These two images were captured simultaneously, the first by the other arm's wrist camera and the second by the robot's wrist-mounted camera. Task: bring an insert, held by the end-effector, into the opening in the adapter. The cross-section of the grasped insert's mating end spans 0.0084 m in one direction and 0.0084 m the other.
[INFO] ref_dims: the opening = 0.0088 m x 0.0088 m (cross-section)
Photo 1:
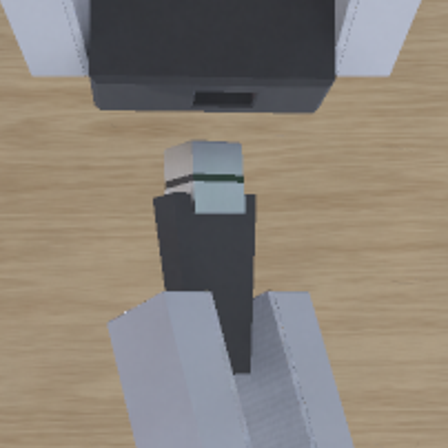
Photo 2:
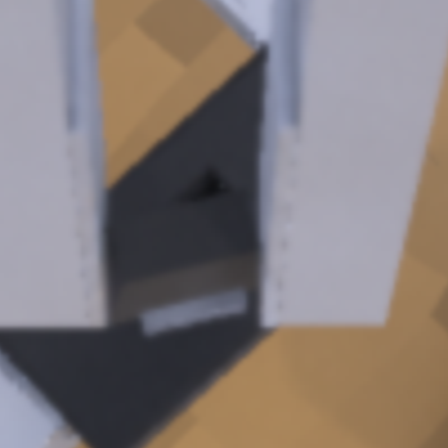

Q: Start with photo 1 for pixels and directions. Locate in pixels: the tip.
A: [202, 145]

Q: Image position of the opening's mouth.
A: [224, 100]

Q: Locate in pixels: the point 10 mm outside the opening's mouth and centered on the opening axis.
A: [223, 166]

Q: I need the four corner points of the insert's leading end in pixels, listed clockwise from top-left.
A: [165, 149], [192, 139], [239, 142], [211, 151]

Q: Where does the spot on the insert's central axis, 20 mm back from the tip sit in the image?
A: [209, 281]

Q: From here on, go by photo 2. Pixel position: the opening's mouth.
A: [206, 242]

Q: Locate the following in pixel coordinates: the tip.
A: [183, 273]

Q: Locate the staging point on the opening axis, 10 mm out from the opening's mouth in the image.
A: [199, 233]

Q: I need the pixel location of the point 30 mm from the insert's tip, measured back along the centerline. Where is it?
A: [183, 241]

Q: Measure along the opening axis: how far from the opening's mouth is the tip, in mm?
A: 7 mm

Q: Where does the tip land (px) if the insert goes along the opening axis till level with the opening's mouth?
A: [188, 278]

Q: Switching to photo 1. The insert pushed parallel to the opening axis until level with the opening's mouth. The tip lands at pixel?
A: [202, 101]

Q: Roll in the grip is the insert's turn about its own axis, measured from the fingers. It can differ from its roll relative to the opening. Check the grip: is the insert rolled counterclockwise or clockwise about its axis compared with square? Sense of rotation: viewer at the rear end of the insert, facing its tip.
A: Counterclockwise

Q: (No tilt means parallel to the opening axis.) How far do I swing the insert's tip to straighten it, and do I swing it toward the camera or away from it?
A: 2°, away from the camera

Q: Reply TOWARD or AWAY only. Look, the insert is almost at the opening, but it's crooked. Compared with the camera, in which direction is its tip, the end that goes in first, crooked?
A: TOWARD

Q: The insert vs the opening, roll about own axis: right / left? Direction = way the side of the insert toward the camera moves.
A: Right

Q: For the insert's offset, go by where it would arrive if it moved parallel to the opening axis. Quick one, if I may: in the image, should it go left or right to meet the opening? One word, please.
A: right

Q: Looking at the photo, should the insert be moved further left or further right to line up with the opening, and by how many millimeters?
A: Further right, 3 mm

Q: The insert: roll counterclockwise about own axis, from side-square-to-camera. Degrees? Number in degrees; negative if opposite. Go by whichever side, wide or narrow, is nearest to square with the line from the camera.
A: -31

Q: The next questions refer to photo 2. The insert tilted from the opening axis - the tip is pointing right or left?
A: Left

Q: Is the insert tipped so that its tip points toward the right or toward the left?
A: Its tip points toward the left.

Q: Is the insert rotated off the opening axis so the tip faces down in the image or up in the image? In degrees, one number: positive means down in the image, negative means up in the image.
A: 1
